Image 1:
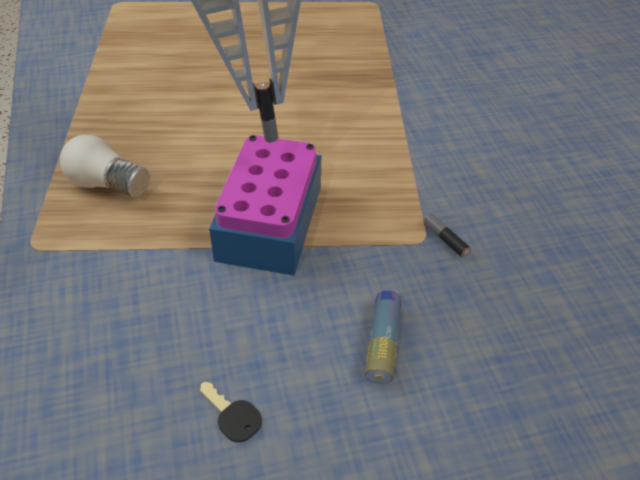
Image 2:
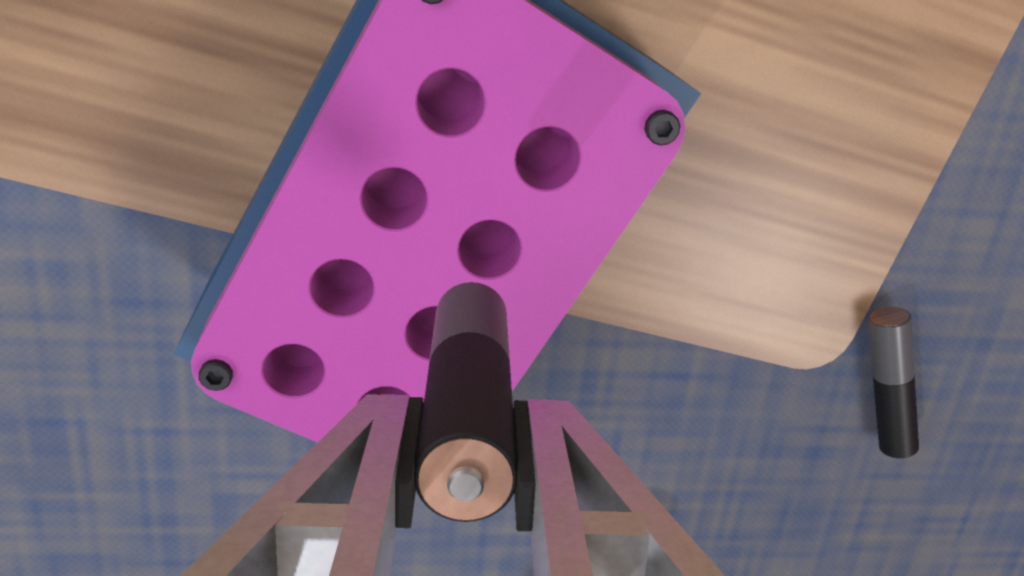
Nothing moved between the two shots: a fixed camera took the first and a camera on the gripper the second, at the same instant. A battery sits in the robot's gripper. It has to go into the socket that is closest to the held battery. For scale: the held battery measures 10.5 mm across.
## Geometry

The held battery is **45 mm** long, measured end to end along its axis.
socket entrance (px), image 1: (281, 173)
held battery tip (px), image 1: (271, 138)
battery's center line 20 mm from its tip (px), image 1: (267, 115)
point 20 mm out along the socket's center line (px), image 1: (281, 153)
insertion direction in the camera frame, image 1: [-0.02, 0.68, 0.74]
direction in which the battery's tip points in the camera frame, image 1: [0.09, 0.71, 0.70]
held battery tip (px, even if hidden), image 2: (471, 314)
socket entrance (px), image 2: (490, 250)
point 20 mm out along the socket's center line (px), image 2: (501, 297)
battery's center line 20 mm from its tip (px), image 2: (469, 374)
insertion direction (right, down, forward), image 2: [-0.11, -0.42, 0.90]
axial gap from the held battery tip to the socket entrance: 32.2 mm
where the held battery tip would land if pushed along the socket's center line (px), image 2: (458, 234)
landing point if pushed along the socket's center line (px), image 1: (272, 172)

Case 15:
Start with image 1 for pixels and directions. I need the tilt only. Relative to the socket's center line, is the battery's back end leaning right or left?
left

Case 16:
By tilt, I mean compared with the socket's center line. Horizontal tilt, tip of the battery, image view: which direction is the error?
Right

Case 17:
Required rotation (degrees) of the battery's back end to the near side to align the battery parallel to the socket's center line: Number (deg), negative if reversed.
+3.1

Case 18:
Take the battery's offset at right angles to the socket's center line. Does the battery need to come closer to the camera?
Yes.

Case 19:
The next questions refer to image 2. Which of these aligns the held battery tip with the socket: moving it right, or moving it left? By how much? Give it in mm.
5.1 mm right

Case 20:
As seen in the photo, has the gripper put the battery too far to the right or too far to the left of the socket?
It has put it too far to the left.

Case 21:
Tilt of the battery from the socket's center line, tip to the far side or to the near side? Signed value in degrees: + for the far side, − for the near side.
+5.5

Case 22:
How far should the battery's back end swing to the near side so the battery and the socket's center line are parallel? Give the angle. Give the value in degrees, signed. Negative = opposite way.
-5.5
